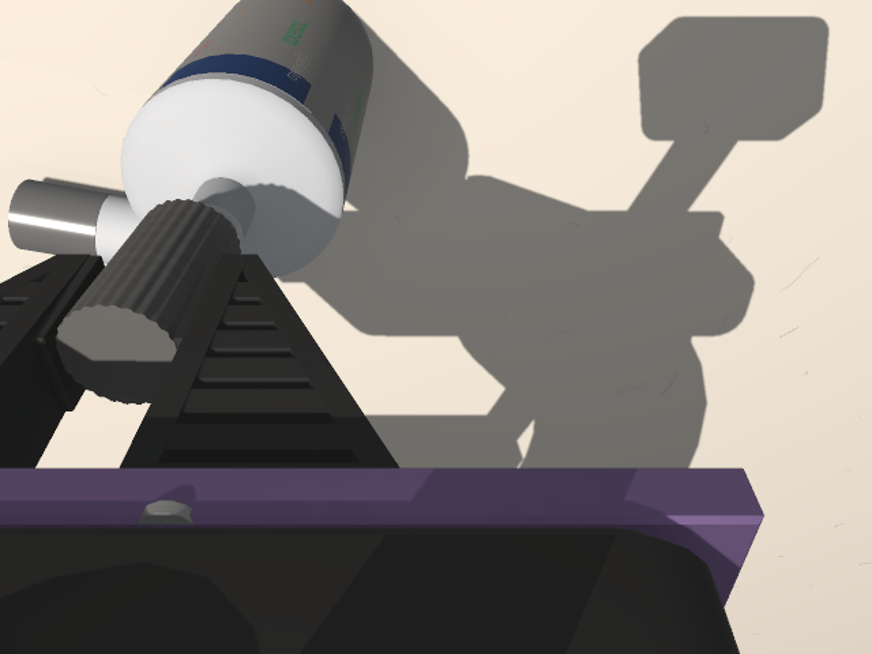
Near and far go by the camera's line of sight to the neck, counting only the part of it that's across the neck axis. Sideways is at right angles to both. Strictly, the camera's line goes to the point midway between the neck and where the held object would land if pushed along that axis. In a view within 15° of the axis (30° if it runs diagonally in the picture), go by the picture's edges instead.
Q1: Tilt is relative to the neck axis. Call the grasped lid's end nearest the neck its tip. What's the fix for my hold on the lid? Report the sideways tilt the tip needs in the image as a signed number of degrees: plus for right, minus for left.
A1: -2°

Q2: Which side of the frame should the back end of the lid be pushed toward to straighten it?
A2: Right

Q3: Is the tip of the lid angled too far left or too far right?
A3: Too far right

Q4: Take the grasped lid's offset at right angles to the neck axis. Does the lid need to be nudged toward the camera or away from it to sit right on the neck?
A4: Away from it

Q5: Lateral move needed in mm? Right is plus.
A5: 2 mm

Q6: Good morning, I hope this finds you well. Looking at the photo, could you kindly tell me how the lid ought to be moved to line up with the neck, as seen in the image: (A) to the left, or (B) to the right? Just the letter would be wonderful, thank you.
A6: B
